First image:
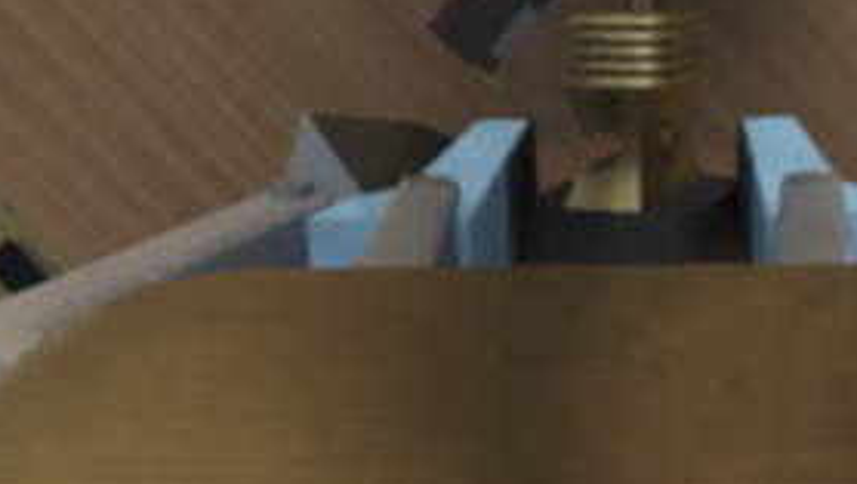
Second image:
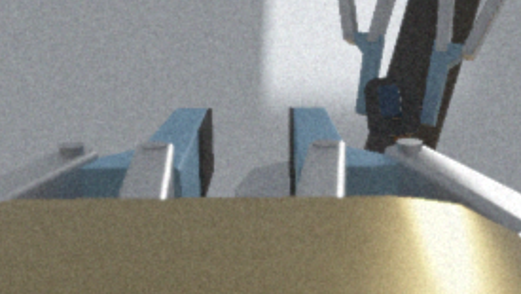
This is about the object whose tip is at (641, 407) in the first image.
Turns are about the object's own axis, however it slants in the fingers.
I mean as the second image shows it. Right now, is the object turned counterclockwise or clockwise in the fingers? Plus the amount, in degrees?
17° counterclockwise

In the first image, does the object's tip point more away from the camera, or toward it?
away
